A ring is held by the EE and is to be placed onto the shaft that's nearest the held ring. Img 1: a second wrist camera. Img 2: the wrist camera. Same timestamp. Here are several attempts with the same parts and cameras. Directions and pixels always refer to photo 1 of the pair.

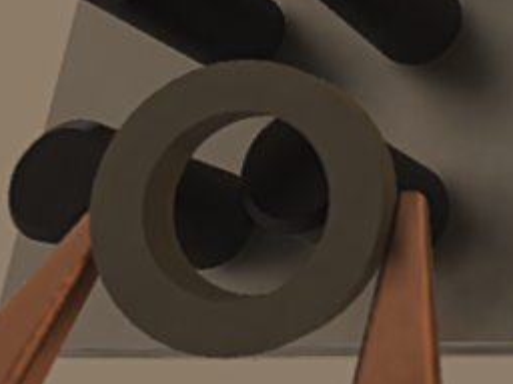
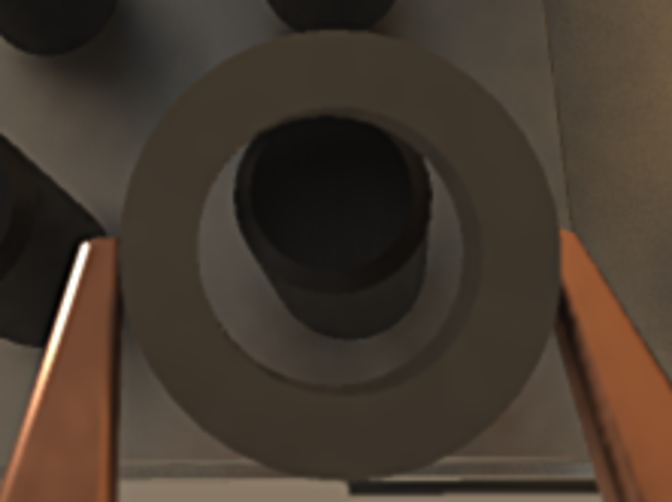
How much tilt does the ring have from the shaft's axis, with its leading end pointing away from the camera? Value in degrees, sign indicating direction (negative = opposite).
13
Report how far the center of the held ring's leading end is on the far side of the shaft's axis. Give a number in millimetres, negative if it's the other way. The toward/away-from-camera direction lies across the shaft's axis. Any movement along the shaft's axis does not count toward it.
-3

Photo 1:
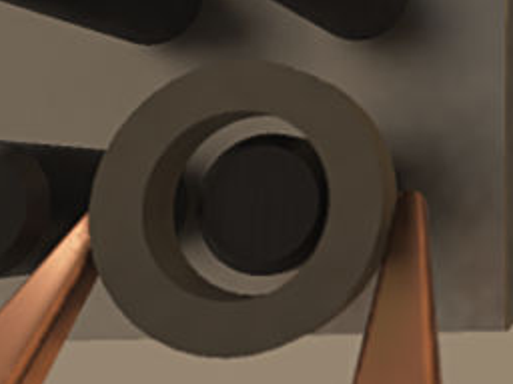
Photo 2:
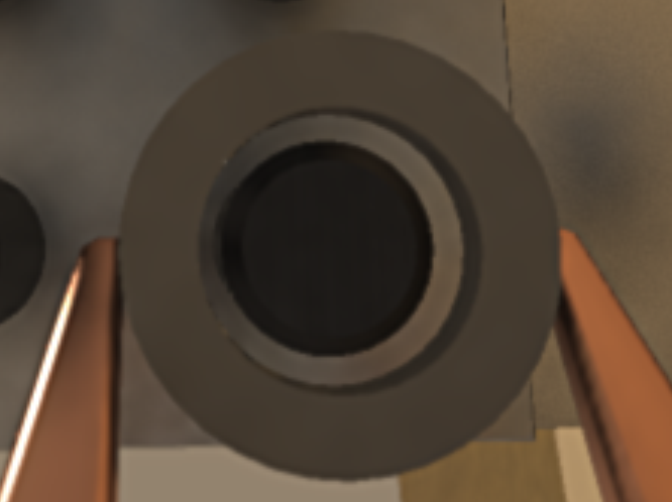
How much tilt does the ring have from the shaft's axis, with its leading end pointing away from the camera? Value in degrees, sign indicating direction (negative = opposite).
0
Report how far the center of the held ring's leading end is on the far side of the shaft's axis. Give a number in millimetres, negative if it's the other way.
0
